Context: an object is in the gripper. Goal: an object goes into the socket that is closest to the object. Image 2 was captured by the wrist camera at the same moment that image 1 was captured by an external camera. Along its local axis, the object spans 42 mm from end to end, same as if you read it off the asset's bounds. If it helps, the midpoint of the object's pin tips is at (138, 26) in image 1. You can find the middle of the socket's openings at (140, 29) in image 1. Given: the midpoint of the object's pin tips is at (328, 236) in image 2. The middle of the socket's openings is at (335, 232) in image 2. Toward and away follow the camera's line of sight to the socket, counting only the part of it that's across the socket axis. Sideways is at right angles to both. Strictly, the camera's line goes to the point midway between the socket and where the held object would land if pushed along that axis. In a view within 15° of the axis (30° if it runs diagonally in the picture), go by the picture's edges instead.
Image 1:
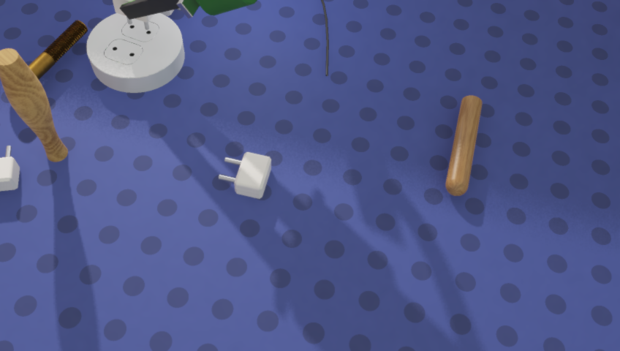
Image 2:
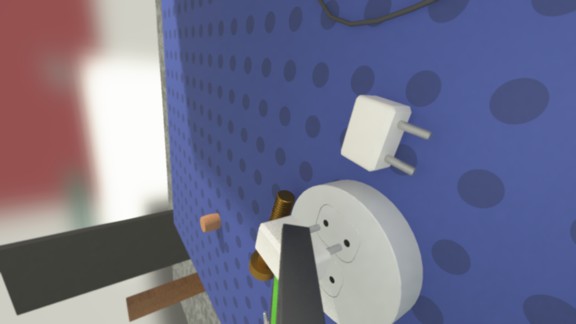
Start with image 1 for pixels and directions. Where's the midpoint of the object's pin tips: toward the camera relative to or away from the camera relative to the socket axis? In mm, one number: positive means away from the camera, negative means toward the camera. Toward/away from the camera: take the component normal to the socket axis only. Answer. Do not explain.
-1
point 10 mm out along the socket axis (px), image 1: (138, 22)
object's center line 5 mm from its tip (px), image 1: (137, 22)
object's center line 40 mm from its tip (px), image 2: (275, 256)
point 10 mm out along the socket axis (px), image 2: (324, 237)
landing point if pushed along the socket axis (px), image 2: (335, 233)
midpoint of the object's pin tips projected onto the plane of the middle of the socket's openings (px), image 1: (139, 30)
